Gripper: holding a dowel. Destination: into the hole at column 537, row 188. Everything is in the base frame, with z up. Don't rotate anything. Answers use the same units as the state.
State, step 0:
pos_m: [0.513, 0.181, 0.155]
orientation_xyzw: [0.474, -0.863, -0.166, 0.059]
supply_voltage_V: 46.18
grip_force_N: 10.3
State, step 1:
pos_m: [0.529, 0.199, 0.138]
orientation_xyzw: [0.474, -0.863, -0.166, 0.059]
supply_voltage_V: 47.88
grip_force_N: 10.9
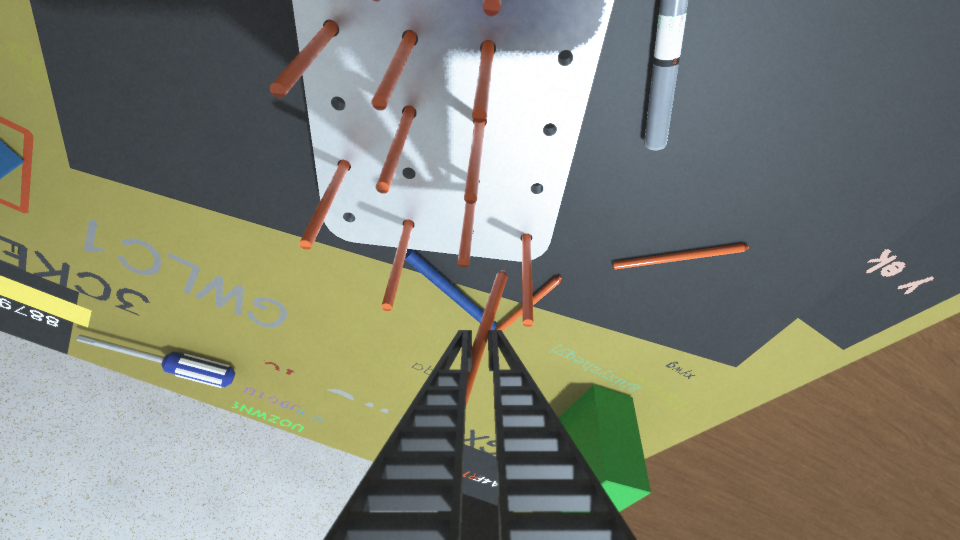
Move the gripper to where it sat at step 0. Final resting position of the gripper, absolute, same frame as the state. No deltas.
[0.513, 0.181, 0.155]
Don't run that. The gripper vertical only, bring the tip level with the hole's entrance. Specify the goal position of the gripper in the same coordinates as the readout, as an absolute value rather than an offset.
[0.529, 0.199, 0.097]
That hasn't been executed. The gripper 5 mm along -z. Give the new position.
[0.529, 0.199, 0.133]
